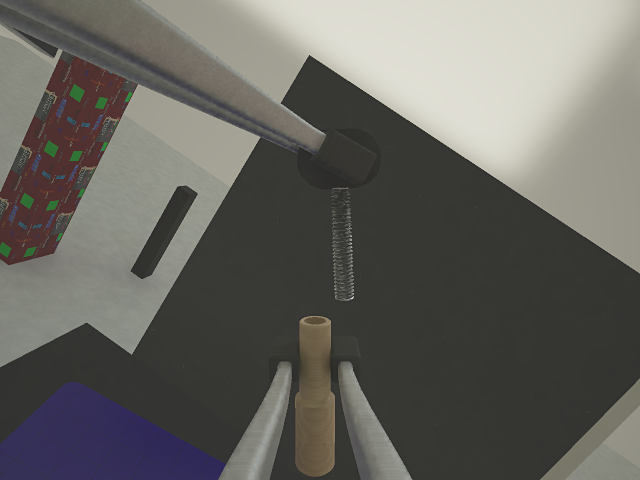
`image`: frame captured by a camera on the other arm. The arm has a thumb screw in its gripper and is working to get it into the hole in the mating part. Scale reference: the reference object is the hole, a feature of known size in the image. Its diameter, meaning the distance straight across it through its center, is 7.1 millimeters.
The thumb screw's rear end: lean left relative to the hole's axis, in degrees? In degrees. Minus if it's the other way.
3
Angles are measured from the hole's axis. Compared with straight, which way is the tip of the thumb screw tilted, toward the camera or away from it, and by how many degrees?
Away from the camera, 2°
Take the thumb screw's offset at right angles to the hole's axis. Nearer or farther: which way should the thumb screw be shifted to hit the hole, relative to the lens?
Farther
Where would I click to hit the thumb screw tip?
(344, 298)
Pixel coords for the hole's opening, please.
(315, 320)
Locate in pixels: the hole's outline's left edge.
(304, 320)
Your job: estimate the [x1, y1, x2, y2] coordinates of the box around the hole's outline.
[304, 317, 326, 324]
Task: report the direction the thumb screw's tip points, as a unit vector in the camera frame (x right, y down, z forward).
[0.05, 0.98, 0.17]
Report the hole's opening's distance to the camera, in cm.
13.6 cm
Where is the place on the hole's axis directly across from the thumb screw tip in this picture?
(315, 293)
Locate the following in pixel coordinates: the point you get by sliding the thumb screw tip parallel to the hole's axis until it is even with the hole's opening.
(344, 326)
